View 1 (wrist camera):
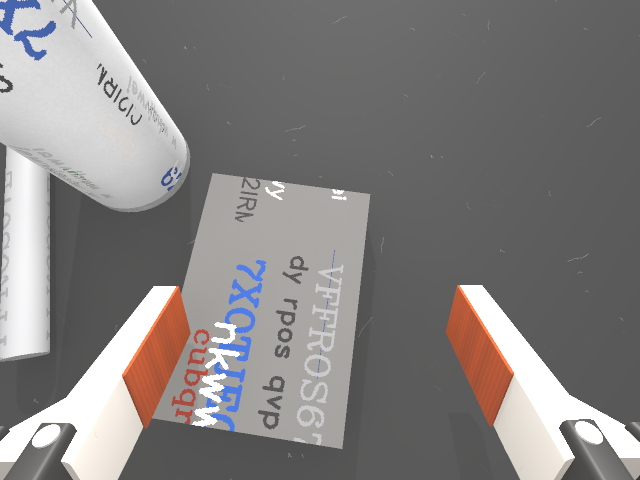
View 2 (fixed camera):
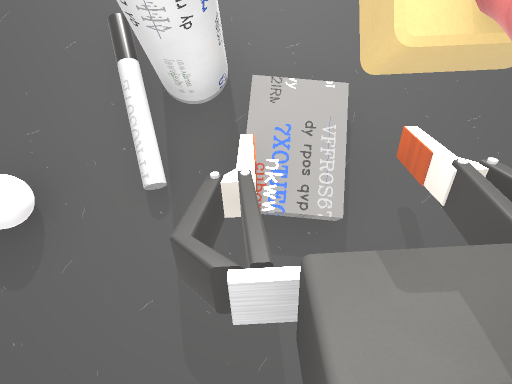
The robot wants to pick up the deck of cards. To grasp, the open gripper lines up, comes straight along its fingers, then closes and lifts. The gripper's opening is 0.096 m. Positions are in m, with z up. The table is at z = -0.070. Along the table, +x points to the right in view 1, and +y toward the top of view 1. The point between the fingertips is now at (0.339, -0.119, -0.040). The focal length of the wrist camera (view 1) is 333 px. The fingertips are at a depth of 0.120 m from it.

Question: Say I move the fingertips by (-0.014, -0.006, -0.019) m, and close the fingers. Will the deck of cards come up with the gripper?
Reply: Yes
